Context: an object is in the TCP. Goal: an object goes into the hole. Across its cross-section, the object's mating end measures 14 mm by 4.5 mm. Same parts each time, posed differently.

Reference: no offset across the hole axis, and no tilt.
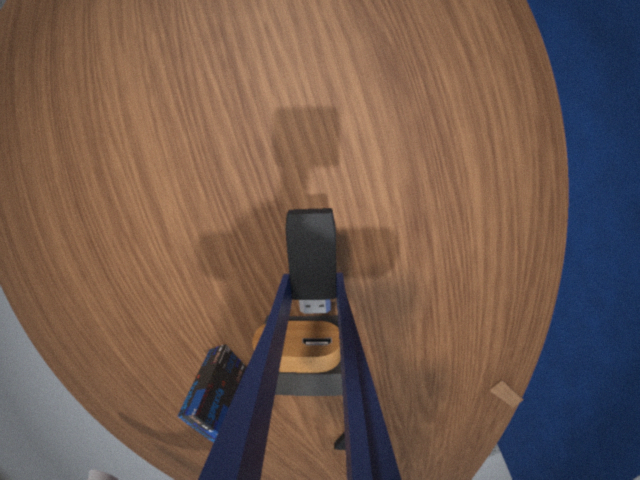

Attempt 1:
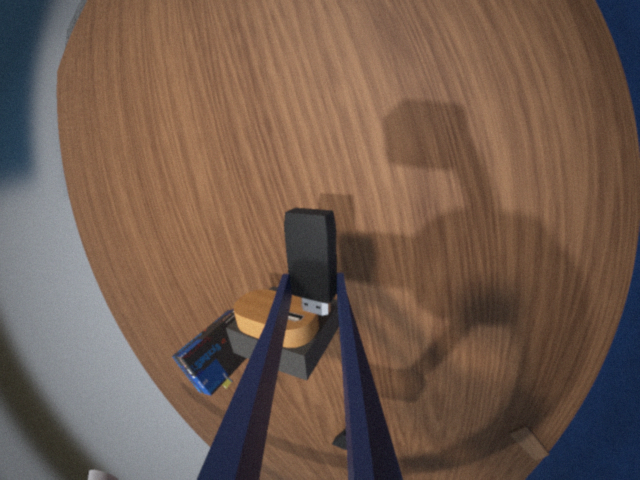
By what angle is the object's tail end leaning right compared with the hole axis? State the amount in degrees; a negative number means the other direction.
0

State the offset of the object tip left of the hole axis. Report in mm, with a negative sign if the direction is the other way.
-12.7

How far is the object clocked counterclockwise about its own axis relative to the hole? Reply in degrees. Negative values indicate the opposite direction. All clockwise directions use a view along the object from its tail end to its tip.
-2

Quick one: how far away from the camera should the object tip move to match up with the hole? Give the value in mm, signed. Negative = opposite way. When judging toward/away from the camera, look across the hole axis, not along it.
6.6

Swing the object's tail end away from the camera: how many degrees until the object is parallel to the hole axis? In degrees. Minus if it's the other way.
0

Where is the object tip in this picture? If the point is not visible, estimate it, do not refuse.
(314, 310)

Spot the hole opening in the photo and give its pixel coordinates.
(288, 315)

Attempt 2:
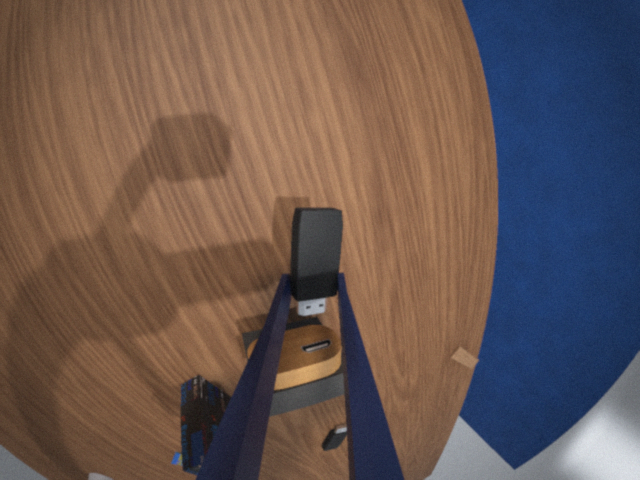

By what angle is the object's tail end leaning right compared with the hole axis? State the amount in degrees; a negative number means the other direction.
6

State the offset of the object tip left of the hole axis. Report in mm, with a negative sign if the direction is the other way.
1.2

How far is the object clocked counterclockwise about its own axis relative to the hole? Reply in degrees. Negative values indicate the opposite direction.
3

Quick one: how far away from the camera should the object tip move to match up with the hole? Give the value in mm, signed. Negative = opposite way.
-3.3

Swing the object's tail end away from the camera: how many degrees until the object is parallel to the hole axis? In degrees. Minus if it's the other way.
-5

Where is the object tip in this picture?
(312, 312)

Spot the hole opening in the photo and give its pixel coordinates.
(317, 346)

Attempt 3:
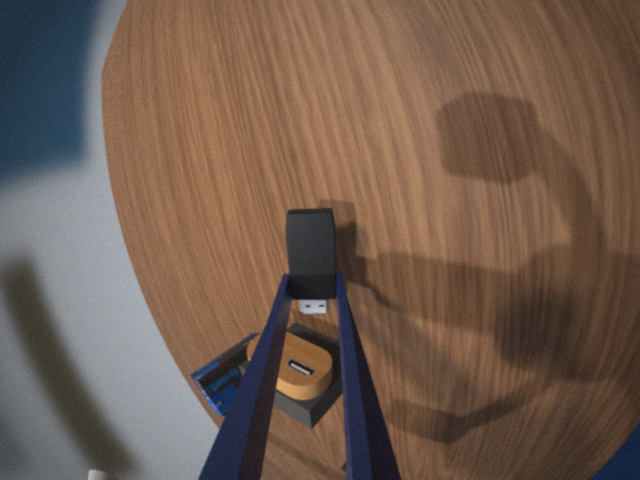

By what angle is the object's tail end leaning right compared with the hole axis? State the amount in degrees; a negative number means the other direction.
0

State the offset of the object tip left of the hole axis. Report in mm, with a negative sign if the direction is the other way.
-9.4

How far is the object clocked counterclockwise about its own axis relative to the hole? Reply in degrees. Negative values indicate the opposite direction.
34

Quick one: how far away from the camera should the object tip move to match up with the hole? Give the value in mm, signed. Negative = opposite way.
-12.8

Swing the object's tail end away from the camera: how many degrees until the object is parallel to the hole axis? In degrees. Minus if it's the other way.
0

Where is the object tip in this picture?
(315, 310)

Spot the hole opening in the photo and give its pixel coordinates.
(300, 367)

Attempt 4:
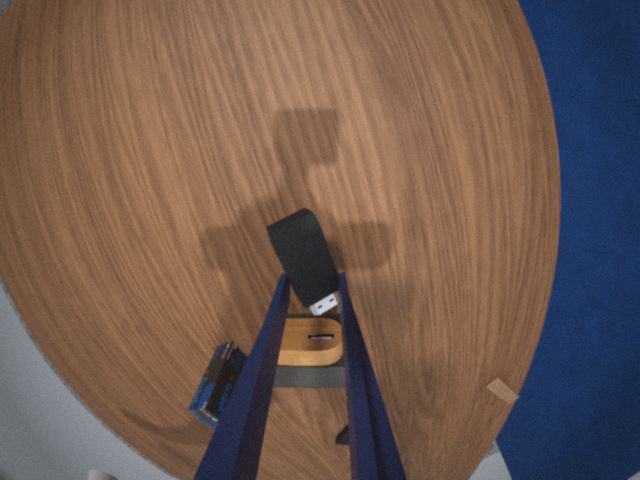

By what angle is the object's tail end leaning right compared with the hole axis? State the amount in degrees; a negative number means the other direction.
-16

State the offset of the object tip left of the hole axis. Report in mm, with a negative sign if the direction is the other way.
-3.2

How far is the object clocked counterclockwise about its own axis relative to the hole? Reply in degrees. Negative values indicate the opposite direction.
25

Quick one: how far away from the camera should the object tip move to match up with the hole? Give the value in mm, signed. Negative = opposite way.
7.8

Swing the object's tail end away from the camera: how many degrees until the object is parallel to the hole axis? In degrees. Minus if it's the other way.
8

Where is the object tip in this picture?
(326, 307)

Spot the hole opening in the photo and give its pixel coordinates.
(321, 337)

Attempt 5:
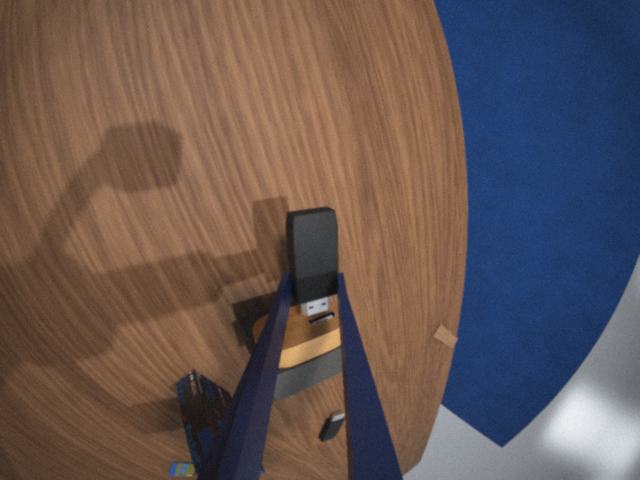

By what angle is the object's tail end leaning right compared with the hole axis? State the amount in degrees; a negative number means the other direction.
0

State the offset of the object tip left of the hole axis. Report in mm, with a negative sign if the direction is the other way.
3.0

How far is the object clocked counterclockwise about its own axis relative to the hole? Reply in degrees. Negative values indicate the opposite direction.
-6

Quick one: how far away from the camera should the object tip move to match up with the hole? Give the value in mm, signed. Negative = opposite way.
3.2

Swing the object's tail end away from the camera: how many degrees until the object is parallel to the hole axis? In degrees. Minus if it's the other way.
0

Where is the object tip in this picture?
(315, 310)

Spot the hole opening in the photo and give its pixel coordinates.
(322, 318)

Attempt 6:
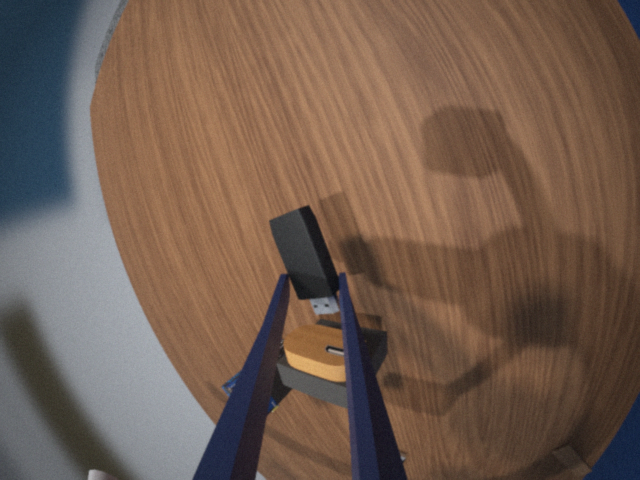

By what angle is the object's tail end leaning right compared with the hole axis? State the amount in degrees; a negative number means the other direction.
-12

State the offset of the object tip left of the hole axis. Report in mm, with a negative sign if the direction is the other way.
2.3

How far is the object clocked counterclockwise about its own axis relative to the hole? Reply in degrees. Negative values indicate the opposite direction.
0

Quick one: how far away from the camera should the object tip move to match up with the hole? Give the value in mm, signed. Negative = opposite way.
3.1

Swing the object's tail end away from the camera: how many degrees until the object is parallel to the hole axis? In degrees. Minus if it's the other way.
-9

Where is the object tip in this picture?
(327, 311)

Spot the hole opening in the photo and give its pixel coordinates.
(337, 351)
